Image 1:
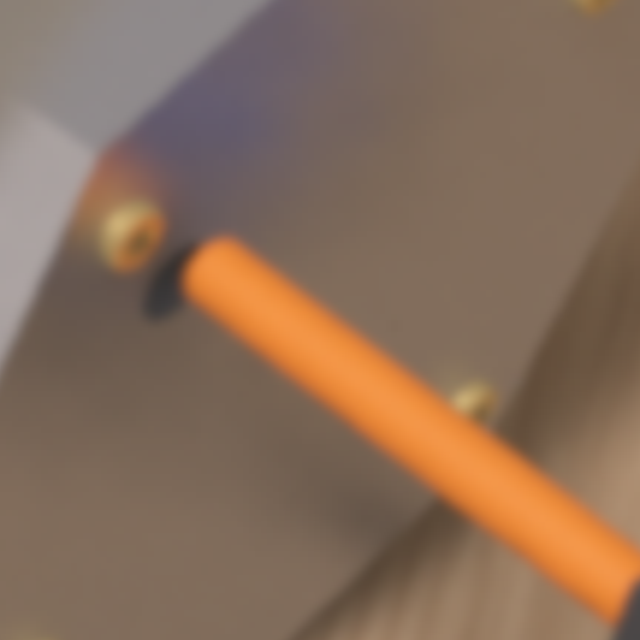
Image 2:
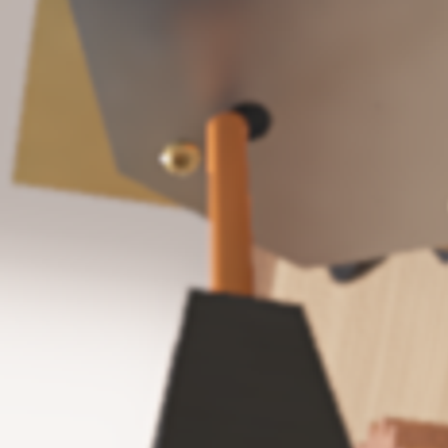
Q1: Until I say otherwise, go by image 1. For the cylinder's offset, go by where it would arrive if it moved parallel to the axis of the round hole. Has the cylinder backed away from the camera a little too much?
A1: No
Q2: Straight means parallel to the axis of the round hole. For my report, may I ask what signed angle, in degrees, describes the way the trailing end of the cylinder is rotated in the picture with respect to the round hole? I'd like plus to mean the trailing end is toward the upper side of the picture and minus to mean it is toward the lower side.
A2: -2°
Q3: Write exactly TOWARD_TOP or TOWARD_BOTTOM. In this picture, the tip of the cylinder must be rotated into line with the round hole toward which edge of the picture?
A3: TOWARD_BOTTOM
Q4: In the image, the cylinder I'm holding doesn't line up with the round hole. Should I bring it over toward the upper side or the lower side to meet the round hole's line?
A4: lower
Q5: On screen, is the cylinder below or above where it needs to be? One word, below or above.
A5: above
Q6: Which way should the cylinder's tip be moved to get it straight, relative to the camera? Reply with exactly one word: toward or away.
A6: toward
